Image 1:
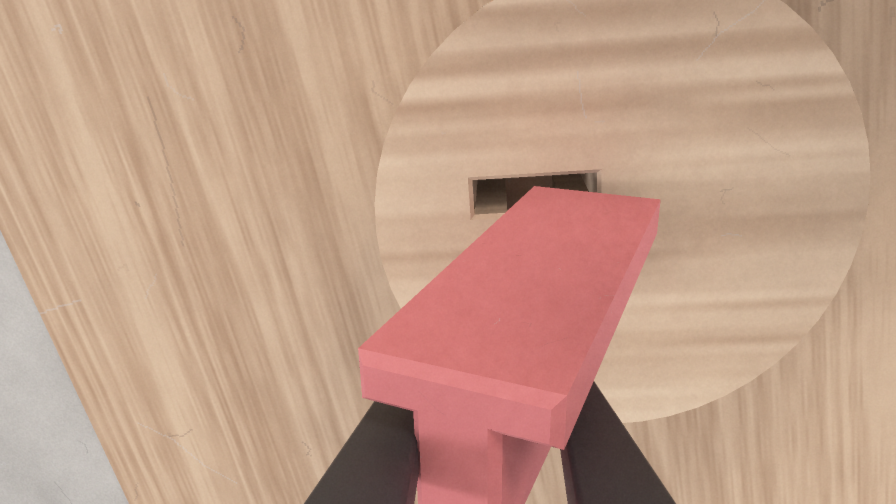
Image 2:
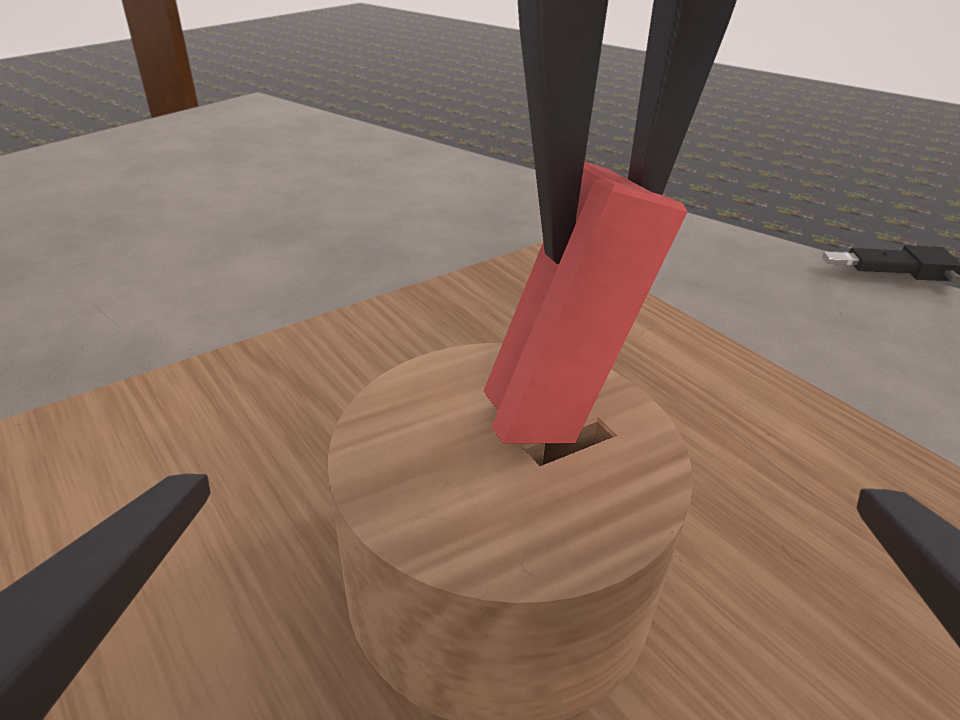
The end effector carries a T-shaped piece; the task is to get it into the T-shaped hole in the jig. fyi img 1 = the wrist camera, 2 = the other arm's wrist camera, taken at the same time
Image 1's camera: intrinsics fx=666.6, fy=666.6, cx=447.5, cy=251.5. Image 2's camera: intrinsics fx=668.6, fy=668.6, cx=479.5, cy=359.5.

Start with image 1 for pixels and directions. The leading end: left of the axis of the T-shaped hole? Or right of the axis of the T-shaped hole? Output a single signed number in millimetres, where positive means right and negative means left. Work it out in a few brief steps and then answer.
Leading end at (592, 248), T-shaped hole at (536, 236)
Gap along the axis ≈ 3.6 mm
Pushed straight in, it lands at (590, 242)
Its miss has a component of 50.0 px right
Scale that way ≈ 5.12 px/mm
Offset = 50.0 / 5.12 = 9.8 mm
Final answer: +9.8
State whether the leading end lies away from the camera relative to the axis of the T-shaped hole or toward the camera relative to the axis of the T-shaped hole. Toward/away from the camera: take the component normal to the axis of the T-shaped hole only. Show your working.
Image 1: leading end at (592, 248), T-shaped hole at (536, 236)
Image 2: leading end at (517, 419), T-shaped hole at (552, 422)
Let g be the gap along the axis, d the offset away from image 1's camera, and s the offset to the right in image 1
s ≈ 9.8 mm
In image 1 it looks 4.3 mm out along the axis: 0.34 g + 0.94 d - 0.1 s = 4.3
In image 2 it looks -0.6 mm out along the axis: 0.75 g + 0.4 d - 0.52 s = -0.6
Solving: g = 3.7 mm, d = 4.3 mm
Final answer: Away
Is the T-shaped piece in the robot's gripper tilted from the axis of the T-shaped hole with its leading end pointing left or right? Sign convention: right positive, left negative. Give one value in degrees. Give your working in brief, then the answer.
Leading end at (592, 248)
50 mm back along its center line: (506, 384)
If it were straight, that would be at (649, 391)
The difference has a component of 136.0 px left
At about 7.97 px/mm, that's 136.0 / 7.97 = 17.1 mm
Its tail end leans asin(17.1 / 50) = 20° that way, so its leading end points right
Final answer: +20
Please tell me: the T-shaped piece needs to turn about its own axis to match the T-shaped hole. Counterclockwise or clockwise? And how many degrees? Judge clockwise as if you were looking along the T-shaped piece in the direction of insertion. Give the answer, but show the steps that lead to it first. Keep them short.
Across its leading end, its midline runs from (540, 241) to (648, 256)
Matched to the T-shaped hole, that would run from (540, 244) to (648, 253)
So it's rolled about 4° clockwise
Final answer: Counterclockwise, 4°
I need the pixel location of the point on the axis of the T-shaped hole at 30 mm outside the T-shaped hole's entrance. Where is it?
(547, 300)
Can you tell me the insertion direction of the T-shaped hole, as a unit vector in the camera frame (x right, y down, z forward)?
[0.06, -0.36, 0.93]
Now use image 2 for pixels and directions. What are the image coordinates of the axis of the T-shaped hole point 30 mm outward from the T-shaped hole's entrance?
(563, 331)
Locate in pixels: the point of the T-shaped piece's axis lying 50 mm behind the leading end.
(591, 248)
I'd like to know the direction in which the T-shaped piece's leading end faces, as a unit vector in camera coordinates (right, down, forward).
[-0.33, 0.85, 0.41]
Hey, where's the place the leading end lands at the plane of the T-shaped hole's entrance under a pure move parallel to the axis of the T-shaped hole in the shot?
(516, 429)
